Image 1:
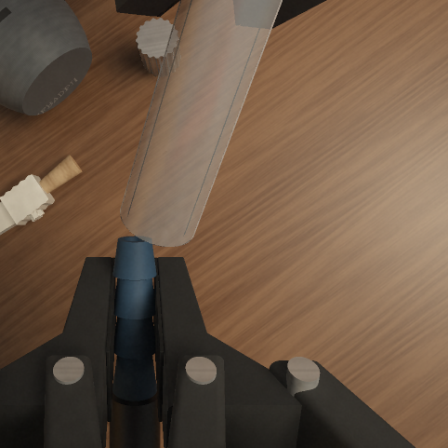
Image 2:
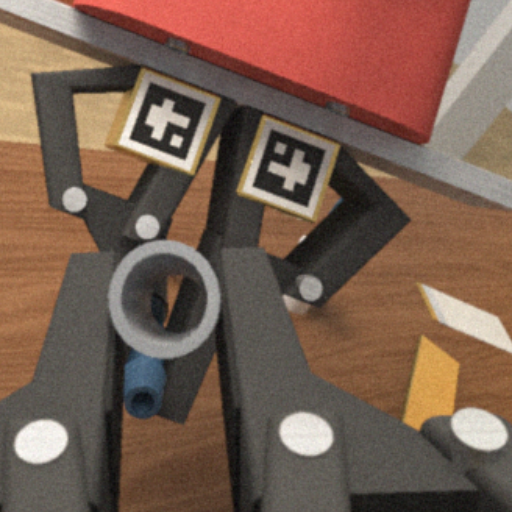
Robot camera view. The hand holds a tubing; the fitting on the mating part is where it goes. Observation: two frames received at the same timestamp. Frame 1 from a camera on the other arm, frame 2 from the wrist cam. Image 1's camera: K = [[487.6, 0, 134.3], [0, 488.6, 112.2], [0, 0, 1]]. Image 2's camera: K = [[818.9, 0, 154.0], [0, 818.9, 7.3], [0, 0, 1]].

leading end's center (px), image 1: [157, 220]
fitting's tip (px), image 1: [134, 239]
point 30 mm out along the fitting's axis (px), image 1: [134, 90]
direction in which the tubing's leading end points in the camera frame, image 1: [-0.24, 0.88, 0.42]
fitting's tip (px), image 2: [142, 402]
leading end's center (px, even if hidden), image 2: [177, 303]
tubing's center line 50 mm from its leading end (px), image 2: [165, 298]
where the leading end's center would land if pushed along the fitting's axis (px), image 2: [177, 280]
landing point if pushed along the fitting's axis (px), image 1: [157, 271]
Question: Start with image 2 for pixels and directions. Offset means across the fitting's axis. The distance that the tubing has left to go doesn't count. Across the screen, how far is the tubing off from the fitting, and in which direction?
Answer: 6.1 mm to the right
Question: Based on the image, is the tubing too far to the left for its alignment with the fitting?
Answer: No
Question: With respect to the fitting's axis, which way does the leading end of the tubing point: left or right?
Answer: right
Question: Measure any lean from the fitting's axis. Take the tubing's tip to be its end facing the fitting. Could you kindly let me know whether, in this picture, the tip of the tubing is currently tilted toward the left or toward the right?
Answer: The tip is tilted toward the right.
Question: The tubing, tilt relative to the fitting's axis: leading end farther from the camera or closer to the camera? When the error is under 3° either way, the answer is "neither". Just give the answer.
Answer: farther
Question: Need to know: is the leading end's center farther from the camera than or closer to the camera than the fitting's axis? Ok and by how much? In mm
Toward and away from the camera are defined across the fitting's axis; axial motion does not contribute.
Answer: closer, 24.4 mm
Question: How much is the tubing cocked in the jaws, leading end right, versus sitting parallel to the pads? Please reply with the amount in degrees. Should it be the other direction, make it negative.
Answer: 2.1
